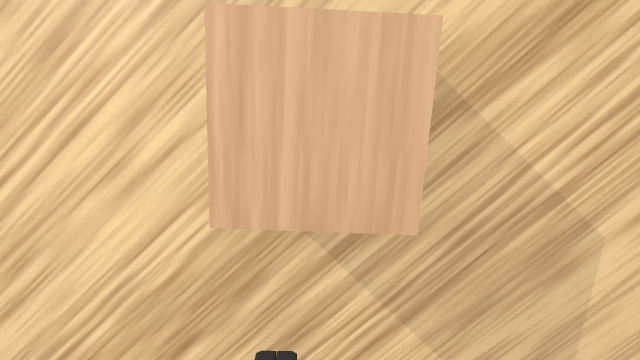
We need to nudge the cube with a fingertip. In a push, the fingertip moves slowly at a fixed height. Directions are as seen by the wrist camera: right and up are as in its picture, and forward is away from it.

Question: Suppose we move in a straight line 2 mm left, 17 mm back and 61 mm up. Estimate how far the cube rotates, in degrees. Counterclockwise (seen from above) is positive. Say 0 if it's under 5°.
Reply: -22

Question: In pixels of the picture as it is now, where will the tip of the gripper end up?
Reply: (258, 115)

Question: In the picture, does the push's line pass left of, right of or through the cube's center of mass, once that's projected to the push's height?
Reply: Left of it
